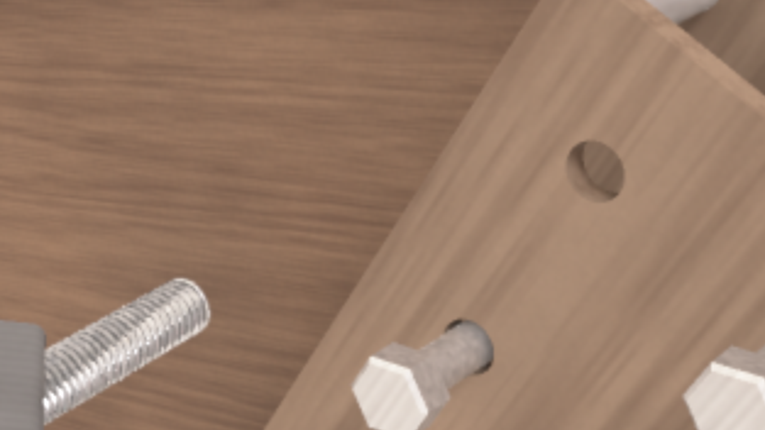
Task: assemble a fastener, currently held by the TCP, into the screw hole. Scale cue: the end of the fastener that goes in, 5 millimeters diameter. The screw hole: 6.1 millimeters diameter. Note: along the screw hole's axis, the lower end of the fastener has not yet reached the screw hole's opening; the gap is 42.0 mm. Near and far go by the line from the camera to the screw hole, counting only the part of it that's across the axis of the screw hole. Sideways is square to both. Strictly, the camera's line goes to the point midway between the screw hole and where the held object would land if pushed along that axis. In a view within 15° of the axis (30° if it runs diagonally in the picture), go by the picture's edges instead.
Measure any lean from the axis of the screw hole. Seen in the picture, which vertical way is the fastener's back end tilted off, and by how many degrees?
Down, 2°
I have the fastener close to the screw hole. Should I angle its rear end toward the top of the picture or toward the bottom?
Top
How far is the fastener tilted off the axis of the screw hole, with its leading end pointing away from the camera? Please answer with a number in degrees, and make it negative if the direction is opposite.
-1
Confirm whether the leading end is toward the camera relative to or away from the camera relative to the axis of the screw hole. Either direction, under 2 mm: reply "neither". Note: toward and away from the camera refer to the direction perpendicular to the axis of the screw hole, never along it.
away
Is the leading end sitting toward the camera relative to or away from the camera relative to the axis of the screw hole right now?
away
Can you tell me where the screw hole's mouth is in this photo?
x=594, y=171
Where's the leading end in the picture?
x=188, y=304
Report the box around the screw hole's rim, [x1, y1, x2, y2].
[565, 140, 624, 202]
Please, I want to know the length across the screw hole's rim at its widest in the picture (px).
65
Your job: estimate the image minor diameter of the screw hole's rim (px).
55
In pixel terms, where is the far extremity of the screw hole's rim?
x=570, y=184
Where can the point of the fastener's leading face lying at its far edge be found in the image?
x=171, y=314
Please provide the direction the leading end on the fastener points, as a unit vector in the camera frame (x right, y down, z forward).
[0.64, -0.30, 0.71]
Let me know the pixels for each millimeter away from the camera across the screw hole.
9.1
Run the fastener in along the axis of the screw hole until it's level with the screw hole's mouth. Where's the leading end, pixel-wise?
x=459, y=165
